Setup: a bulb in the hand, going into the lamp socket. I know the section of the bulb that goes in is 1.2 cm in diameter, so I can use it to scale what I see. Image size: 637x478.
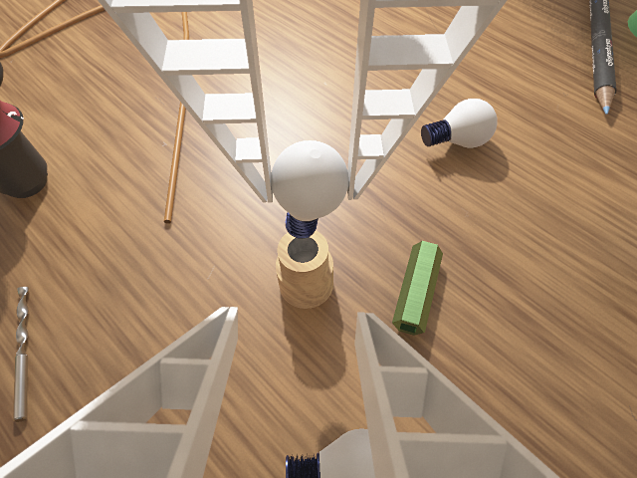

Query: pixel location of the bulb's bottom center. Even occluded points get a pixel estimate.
(300, 226)

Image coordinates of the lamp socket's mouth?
(302, 249)

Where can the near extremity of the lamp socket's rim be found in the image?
(304, 262)

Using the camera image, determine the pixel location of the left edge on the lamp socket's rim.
(287, 250)

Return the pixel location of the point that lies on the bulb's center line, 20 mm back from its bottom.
(307, 193)

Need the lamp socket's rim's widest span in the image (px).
31 px

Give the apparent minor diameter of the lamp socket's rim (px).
26 px

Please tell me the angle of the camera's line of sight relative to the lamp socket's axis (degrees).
31°

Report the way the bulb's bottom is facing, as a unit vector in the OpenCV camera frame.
[-0.14, 0.54, 0.83]

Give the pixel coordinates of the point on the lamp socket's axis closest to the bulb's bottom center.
(300, 221)

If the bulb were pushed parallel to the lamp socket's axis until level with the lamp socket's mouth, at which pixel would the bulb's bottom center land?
(303, 254)

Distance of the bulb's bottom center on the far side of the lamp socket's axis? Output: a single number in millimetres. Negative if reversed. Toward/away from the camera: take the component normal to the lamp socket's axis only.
-2.4

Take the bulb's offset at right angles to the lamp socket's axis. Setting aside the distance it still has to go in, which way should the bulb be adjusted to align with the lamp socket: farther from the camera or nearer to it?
Farther

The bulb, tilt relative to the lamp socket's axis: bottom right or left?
left
